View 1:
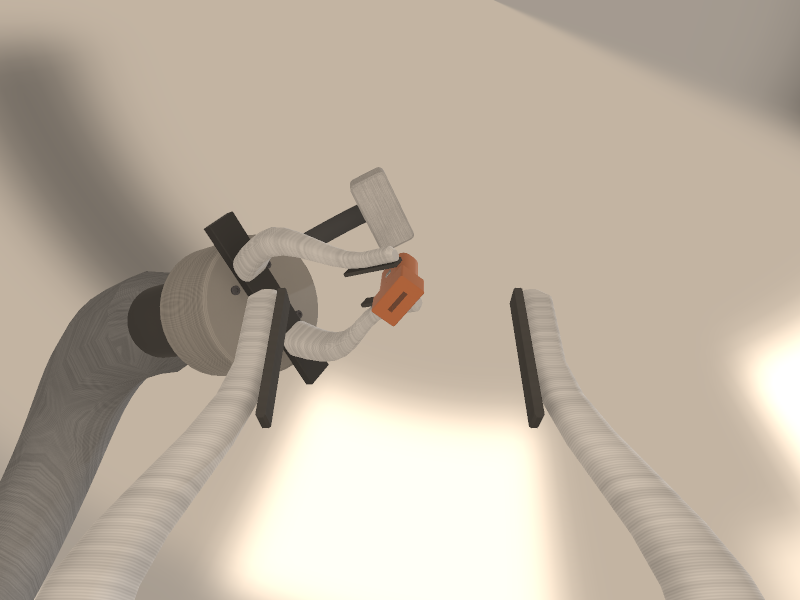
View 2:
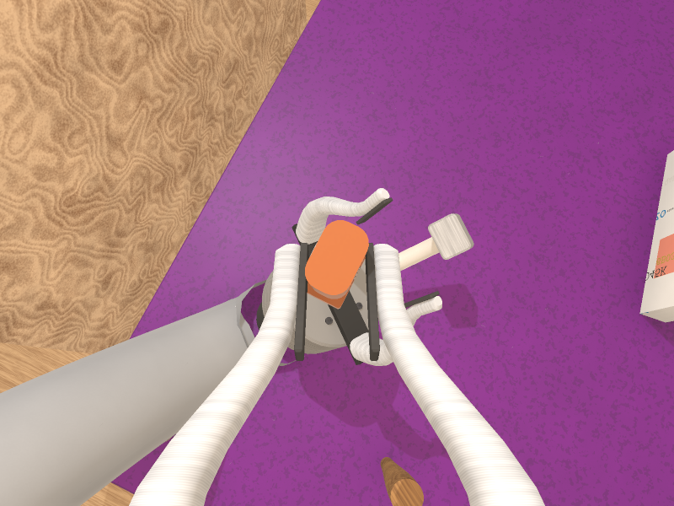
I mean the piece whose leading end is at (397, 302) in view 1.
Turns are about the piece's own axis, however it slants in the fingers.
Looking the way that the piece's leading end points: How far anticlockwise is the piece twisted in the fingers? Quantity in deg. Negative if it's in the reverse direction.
-26.8
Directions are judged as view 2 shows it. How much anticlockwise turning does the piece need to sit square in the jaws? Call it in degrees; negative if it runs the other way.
26.8
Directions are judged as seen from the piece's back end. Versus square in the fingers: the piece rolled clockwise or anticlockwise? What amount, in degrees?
clockwise, 26.8 degrees
